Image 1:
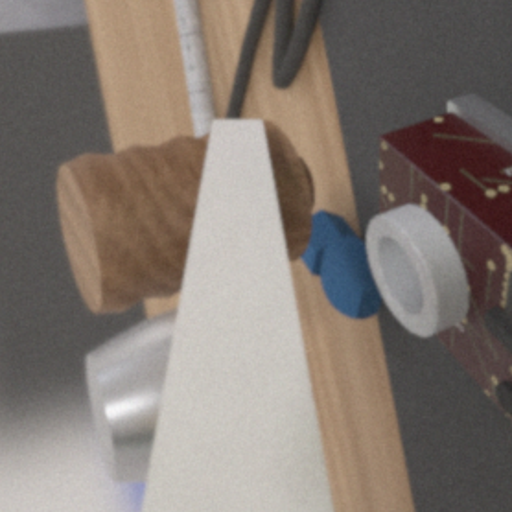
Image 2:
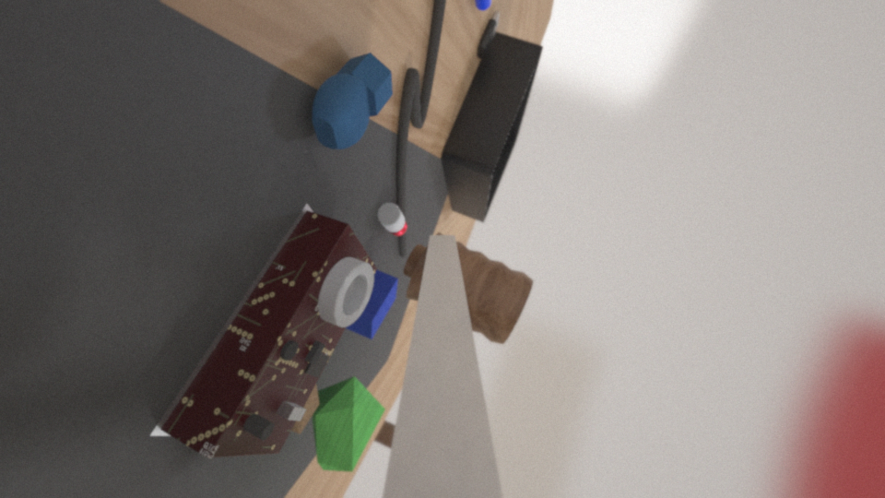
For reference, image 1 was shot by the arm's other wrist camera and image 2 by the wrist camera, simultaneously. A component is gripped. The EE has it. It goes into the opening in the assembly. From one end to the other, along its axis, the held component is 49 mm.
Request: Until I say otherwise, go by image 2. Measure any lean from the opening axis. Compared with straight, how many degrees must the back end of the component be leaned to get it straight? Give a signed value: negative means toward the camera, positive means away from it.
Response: -8°
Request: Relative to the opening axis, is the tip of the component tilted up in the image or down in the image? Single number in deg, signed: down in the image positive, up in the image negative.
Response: -7
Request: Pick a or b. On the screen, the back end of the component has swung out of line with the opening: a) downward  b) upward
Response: a
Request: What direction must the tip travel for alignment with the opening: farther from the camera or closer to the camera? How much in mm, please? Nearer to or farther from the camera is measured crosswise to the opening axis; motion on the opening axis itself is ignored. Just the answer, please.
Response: 17.5 mm closer
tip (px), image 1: (298, 184)
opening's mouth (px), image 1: (398, 276)
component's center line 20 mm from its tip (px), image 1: (215, 204)
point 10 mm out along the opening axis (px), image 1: (355, 293)
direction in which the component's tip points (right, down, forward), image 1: [0.89, -0.19, 0.41]
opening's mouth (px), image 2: (356, 295)
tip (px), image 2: (411, 259)
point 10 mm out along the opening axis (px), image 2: (379, 304)
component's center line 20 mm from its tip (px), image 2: (453, 280)
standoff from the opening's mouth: 9.4 mm
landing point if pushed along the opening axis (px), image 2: (391, 252)
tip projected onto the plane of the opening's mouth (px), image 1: (336, 171)
